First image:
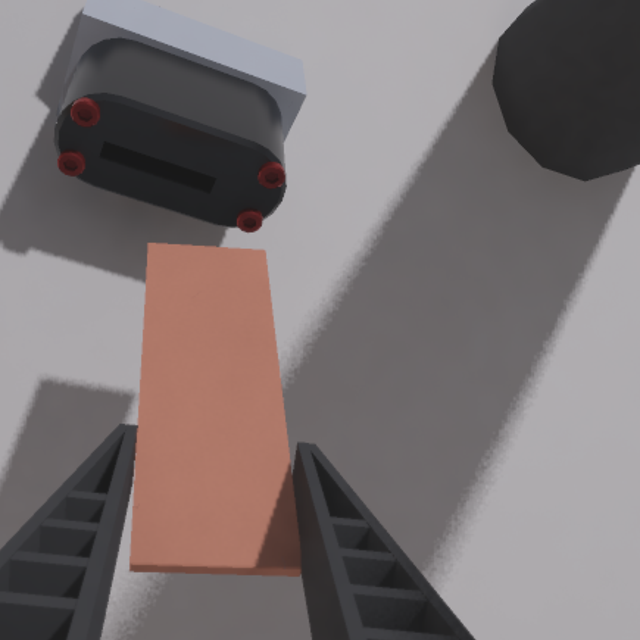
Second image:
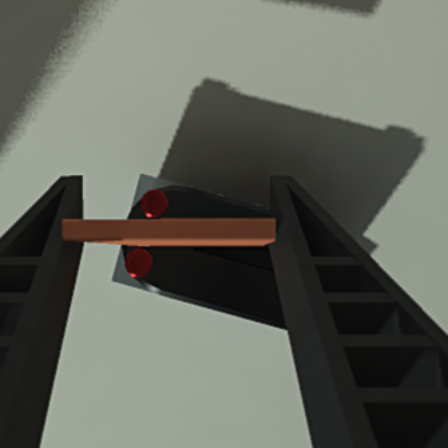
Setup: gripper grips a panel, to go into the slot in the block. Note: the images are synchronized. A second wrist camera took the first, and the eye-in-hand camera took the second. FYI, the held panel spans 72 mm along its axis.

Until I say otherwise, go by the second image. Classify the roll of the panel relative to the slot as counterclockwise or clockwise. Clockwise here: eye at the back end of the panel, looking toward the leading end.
Counterclockwise
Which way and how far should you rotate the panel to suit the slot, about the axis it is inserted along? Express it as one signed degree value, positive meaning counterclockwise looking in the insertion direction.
-15°
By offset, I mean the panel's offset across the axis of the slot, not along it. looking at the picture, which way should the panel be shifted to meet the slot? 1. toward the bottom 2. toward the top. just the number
1
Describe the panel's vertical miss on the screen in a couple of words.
Too far up
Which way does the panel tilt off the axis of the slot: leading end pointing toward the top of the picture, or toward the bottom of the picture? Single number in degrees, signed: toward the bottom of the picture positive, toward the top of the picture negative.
1
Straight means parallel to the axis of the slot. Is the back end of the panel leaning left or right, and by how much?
Left, 3°
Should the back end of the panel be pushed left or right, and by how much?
Right, 3°
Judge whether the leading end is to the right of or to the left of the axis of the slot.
Left
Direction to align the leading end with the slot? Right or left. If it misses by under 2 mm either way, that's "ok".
Right
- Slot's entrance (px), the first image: (158, 168)
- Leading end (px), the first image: (206, 250)
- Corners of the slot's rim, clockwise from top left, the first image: (104, 141), (216, 178), (209, 194), (98, 158)
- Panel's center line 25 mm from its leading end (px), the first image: (209, 335)
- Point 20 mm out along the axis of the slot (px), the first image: (150, 219)
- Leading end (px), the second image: (199, 239)
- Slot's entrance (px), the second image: (254, 255)
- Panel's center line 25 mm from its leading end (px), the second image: (192, 237)
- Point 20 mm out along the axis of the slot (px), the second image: (260, 257)
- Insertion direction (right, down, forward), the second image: [0.02, 0.27, 0.96]
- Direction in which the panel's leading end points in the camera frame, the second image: [0.07, 0.28, 0.96]
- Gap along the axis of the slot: 24 mm
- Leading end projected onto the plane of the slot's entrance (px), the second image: (199, 239)
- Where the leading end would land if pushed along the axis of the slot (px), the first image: (210, 186)
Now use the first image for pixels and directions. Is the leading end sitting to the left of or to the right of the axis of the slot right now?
Right
